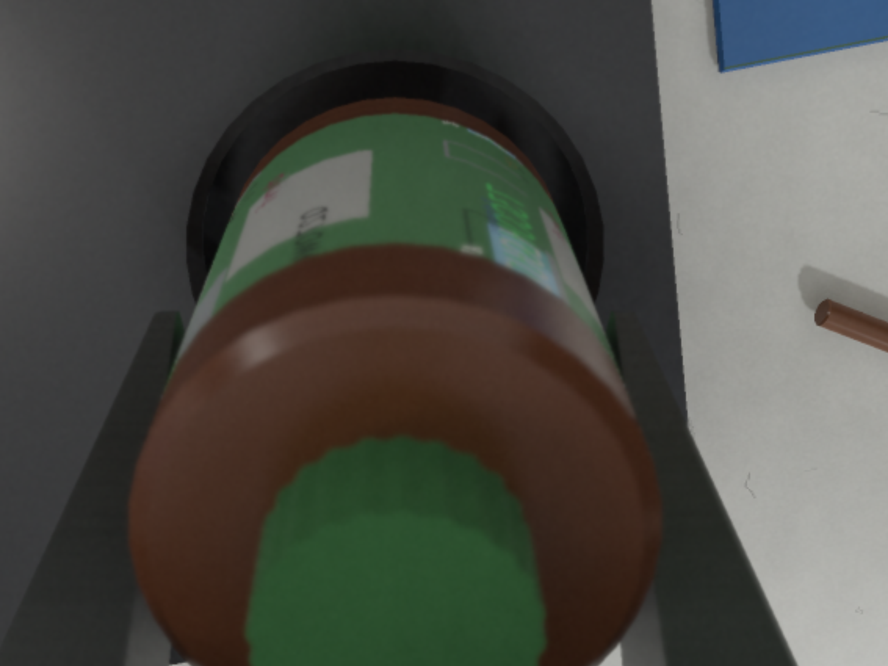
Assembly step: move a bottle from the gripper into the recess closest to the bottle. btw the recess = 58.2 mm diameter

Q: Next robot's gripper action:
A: It's lined up and straight, so push it straight in.
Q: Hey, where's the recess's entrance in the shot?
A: (395, 259)
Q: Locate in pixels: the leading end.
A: (395, 259)
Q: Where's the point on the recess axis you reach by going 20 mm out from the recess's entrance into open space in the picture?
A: (395, 313)
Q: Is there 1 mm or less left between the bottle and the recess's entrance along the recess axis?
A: Yes
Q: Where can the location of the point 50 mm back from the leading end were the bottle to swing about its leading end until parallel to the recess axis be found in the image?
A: (395, 422)
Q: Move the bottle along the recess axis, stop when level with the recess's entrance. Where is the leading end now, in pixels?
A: (395, 259)
